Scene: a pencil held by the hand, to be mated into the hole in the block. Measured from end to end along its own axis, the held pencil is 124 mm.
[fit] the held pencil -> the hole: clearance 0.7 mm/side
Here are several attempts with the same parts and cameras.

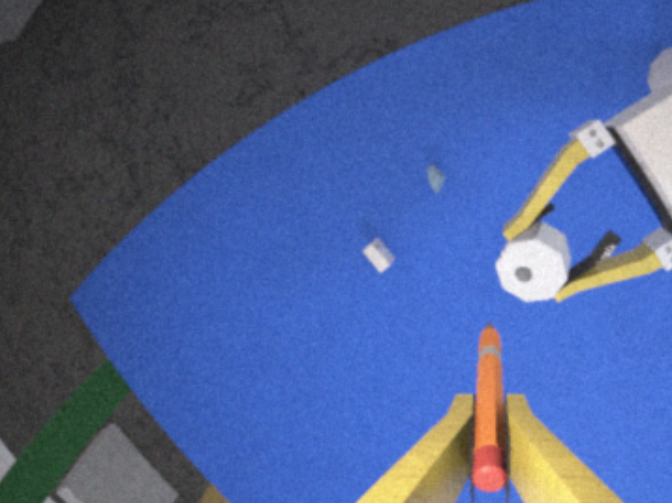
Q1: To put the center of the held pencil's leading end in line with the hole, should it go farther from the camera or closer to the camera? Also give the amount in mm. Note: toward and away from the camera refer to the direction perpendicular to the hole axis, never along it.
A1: Closer, 3.2 mm

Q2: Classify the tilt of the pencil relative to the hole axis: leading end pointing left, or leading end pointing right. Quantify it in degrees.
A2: Left, 9°

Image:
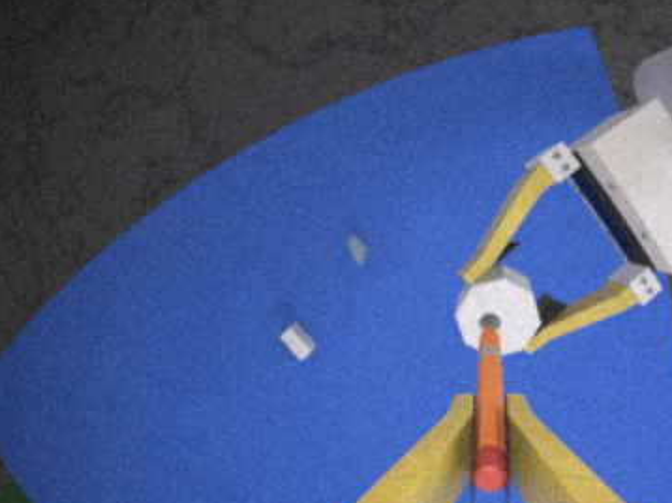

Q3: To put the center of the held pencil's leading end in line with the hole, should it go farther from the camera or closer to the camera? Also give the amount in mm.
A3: 0.0 mm

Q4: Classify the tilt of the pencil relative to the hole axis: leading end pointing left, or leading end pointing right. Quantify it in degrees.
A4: 0°
